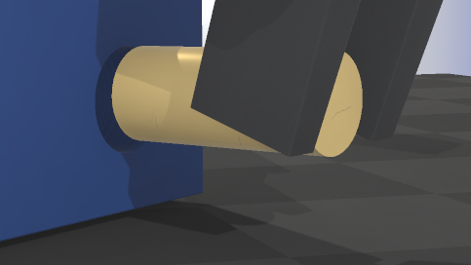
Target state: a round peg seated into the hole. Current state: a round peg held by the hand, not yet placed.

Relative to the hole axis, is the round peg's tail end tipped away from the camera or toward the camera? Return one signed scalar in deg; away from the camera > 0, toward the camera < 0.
-5

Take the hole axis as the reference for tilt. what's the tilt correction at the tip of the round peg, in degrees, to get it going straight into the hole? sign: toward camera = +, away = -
+5°

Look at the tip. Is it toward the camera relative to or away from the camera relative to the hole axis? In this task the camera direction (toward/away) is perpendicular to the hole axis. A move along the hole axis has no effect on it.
Toward

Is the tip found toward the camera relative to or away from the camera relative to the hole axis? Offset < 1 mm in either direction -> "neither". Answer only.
Toward

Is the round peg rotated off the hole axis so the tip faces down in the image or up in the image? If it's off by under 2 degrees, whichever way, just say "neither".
neither

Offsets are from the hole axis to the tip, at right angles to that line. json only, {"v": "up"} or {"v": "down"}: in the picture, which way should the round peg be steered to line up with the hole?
{"v": "down"}

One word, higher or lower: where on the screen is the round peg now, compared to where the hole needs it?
higher

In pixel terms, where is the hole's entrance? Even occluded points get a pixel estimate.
(128, 99)

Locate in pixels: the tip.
(143, 93)

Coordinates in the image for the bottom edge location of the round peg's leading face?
(140, 140)

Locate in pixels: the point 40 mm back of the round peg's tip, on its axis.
(306, 102)

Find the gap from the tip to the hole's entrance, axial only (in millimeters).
5 mm

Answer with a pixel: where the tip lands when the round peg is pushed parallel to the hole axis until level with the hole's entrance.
(124, 92)

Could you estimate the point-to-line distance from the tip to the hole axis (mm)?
2 mm
